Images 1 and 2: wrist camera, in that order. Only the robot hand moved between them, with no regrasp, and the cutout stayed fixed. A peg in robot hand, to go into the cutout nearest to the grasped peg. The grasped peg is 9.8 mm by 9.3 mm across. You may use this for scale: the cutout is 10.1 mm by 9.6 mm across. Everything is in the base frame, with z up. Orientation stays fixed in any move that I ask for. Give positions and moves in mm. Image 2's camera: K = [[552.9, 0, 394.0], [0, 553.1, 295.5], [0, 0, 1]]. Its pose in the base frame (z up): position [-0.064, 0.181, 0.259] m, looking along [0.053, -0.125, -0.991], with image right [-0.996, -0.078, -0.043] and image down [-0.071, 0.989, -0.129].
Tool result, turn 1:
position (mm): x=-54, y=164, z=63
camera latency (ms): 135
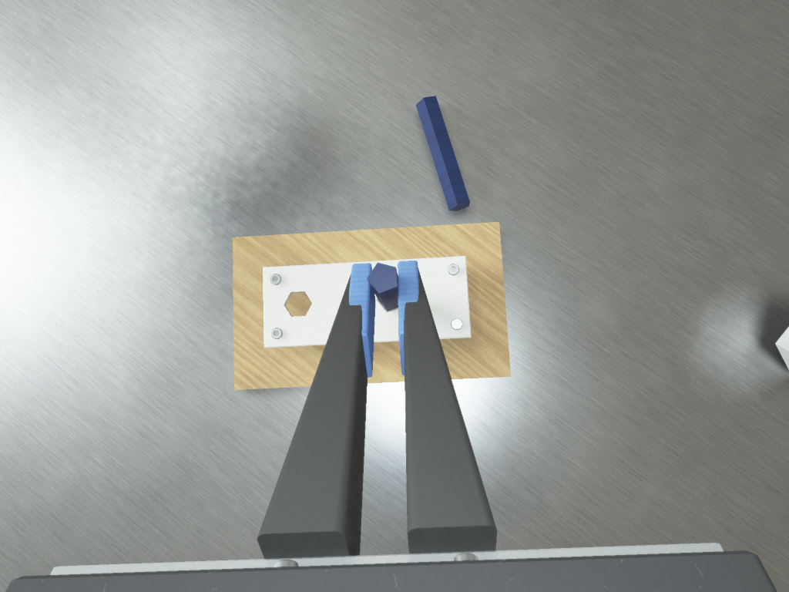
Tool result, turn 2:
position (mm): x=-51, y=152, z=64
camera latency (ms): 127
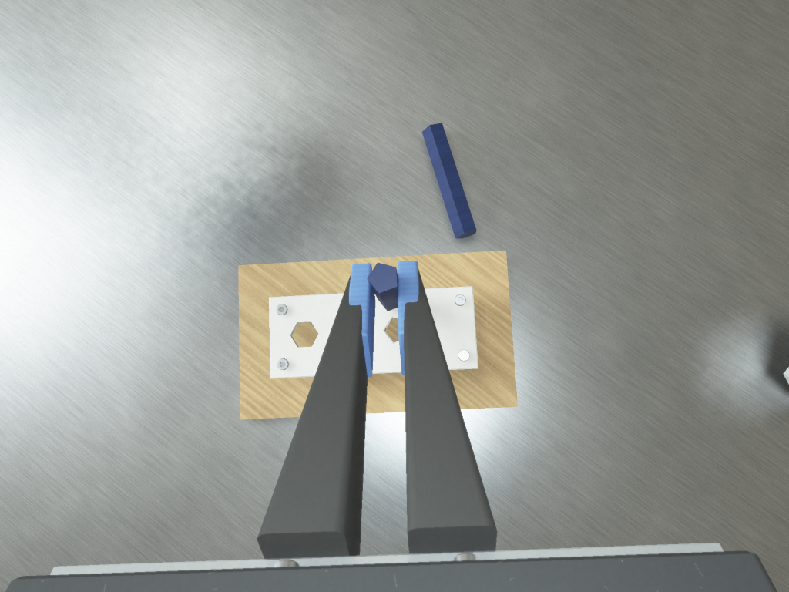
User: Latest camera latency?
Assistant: 127 ms
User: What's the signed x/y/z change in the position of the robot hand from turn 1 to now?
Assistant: x=3, y=-12, z=1
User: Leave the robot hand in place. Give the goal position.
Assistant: x=-51, y=152, z=64
